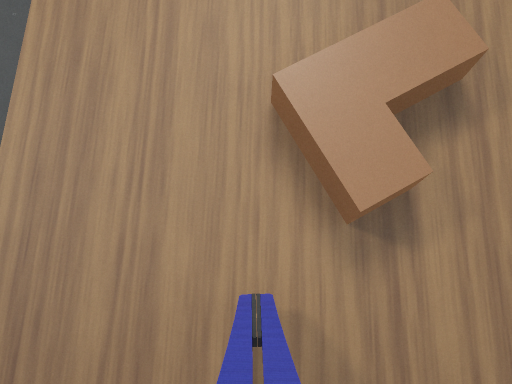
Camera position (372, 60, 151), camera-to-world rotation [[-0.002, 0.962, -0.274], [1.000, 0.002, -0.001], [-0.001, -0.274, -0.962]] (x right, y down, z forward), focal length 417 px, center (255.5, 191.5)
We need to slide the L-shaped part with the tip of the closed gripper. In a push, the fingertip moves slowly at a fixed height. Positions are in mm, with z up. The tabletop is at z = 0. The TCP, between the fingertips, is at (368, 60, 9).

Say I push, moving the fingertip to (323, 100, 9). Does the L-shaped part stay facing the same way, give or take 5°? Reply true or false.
false
